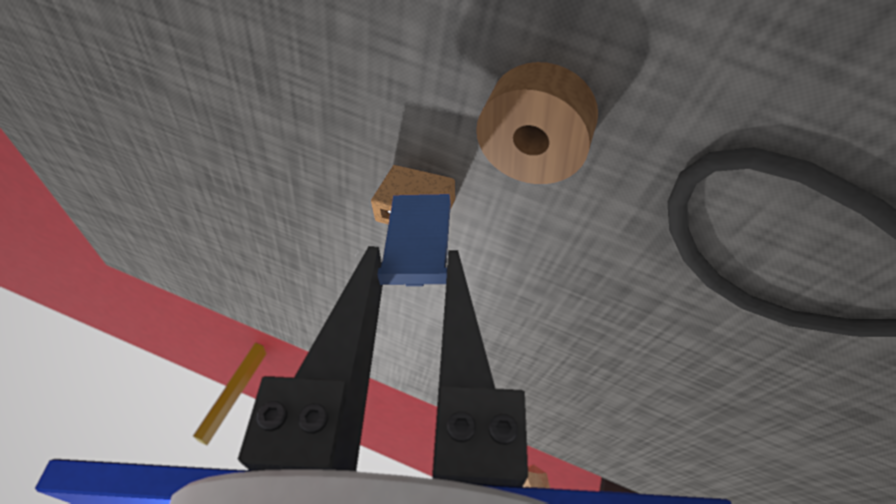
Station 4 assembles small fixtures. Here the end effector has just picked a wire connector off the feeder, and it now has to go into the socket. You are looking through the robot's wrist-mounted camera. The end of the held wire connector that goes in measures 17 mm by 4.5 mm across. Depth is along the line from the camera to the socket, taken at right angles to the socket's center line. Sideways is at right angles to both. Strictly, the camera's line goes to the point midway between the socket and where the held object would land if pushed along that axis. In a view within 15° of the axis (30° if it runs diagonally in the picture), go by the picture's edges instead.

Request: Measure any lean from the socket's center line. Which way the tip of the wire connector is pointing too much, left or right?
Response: It points too much to the left.
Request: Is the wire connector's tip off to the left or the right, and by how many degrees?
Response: The left, 16°
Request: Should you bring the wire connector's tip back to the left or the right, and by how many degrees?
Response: The right, 16°
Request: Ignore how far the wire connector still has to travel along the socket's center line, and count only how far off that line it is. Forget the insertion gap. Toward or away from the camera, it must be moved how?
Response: Away from the camera
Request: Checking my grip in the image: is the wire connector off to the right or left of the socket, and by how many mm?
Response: Right, 2.0 mm
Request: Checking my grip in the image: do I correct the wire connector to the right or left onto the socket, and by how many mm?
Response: Left, 2.0 mm
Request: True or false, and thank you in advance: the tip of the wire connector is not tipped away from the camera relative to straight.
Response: False
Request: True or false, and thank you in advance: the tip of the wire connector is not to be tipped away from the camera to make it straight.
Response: True
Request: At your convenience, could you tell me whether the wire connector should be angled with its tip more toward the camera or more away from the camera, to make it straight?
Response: Toward
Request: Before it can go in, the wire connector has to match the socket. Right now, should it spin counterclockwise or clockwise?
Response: clockwise
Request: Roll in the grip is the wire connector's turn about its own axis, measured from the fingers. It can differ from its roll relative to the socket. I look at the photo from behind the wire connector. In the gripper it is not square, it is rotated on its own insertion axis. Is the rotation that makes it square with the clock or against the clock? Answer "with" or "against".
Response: with
